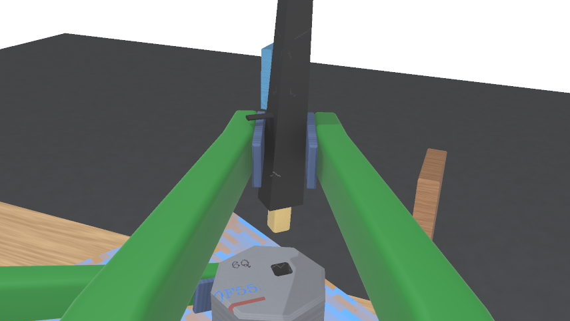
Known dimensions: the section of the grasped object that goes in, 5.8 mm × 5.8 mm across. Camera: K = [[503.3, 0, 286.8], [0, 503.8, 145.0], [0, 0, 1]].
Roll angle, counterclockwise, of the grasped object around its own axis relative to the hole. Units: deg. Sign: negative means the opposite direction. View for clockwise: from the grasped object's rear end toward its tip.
+7
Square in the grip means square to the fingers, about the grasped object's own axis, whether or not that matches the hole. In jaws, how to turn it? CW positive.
+27°
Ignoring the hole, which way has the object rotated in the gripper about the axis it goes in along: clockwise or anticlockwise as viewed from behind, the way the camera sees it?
anticlockwise
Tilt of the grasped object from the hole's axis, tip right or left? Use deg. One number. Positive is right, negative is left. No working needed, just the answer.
-3
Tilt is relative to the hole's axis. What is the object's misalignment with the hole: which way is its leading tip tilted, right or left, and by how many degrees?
Left, 3 degrees
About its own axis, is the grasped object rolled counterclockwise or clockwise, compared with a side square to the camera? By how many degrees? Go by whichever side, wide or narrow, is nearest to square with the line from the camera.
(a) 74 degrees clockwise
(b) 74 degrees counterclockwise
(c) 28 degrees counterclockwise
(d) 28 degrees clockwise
c
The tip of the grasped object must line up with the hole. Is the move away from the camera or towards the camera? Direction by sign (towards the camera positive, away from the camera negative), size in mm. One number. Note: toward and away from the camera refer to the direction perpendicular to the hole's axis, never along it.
+3.7
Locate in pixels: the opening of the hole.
(281, 269)
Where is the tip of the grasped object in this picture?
(278, 226)
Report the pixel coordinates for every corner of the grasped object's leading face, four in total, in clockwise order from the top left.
(266, 223), (282, 220), (290, 229), (273, 233)
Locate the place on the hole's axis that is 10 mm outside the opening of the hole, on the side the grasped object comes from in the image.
(282, 242)
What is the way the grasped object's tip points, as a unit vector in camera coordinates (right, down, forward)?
[-0.07, 0.91, 0.40]
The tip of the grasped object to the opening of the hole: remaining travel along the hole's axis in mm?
13.3 mm
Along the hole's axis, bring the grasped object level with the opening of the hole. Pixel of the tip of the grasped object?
(277, 261)
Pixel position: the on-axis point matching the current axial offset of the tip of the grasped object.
(282, 233)
